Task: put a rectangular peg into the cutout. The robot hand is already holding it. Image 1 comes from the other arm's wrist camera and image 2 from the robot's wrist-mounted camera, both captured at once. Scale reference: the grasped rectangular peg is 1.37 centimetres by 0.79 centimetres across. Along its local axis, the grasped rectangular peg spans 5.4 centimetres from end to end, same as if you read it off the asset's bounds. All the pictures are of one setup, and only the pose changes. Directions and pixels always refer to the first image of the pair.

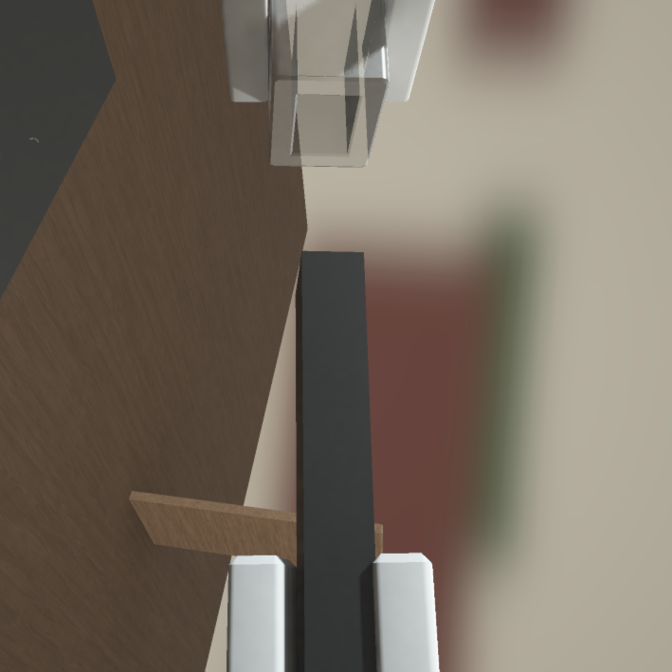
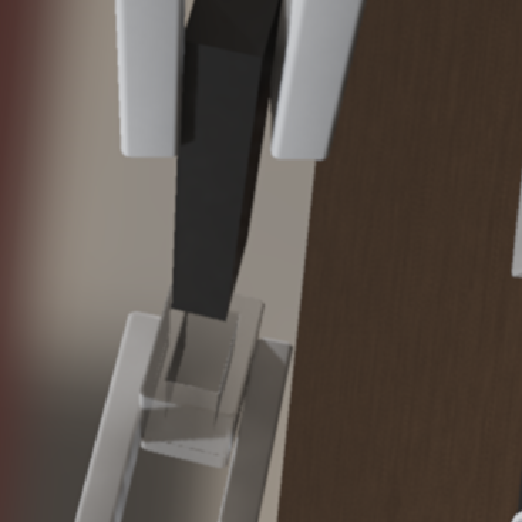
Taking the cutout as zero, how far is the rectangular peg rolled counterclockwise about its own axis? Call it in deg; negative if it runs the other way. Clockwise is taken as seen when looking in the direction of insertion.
0

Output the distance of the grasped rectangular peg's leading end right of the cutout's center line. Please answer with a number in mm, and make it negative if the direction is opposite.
0

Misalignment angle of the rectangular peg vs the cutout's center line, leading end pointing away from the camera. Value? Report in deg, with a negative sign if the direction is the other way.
0

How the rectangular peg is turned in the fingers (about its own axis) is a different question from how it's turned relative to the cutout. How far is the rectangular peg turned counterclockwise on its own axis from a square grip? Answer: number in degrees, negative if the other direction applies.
-14
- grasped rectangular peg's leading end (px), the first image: [327, 274]

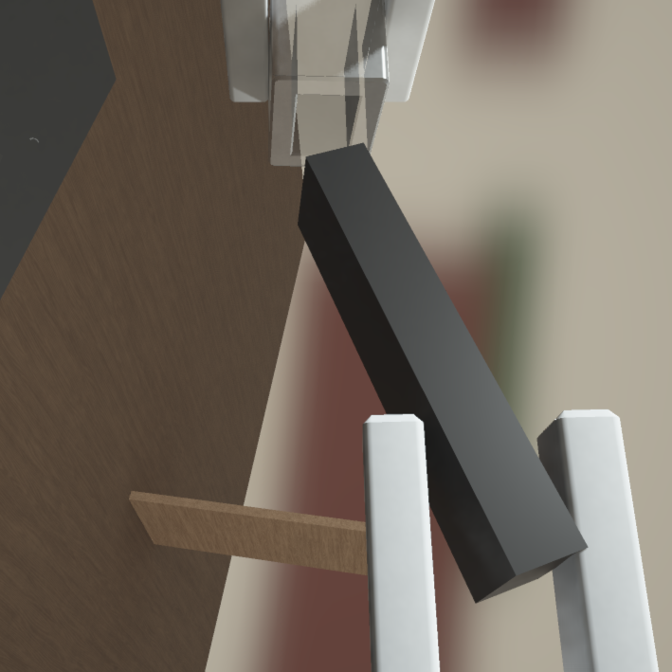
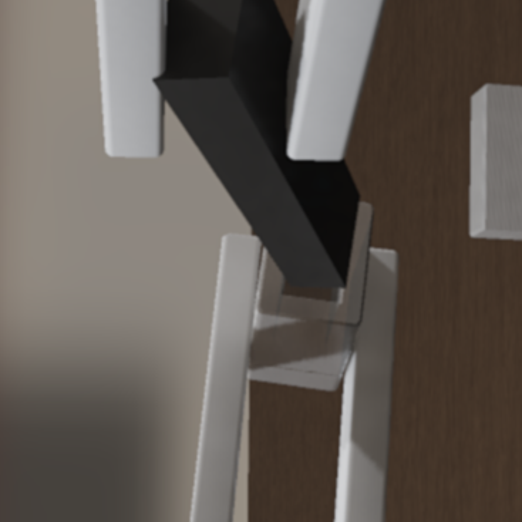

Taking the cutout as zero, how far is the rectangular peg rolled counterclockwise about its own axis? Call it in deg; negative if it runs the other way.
-3

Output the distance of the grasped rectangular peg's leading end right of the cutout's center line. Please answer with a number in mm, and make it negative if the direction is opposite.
0

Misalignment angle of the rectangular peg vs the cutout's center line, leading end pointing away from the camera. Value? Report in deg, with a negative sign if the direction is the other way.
7

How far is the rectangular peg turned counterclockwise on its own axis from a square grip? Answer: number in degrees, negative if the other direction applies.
-10
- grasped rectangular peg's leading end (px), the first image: [328, 185]

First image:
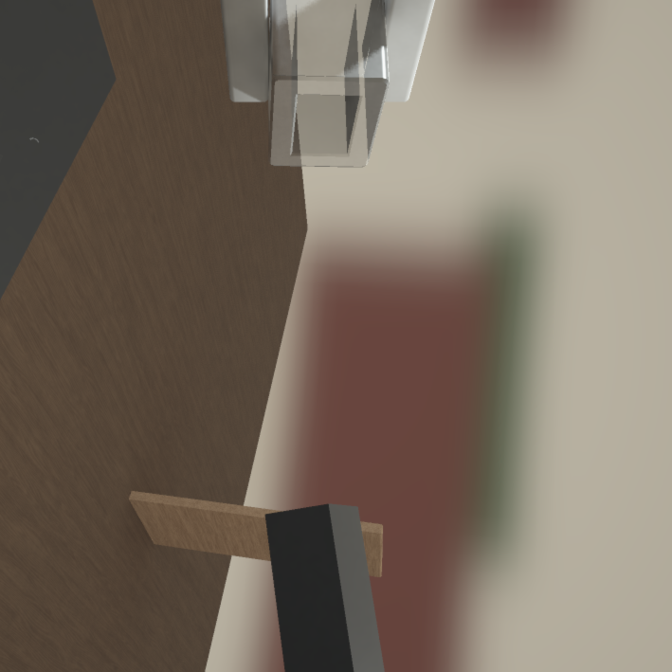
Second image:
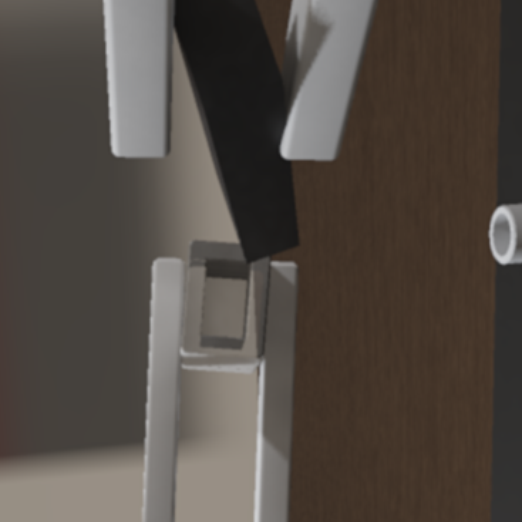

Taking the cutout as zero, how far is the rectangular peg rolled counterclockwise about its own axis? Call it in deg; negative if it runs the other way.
23

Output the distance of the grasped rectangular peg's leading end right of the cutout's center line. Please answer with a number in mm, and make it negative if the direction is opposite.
-2

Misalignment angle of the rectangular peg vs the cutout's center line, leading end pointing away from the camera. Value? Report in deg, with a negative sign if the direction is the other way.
-3

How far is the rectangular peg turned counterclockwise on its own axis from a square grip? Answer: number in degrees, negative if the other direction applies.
19
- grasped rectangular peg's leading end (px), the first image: [313, 510]
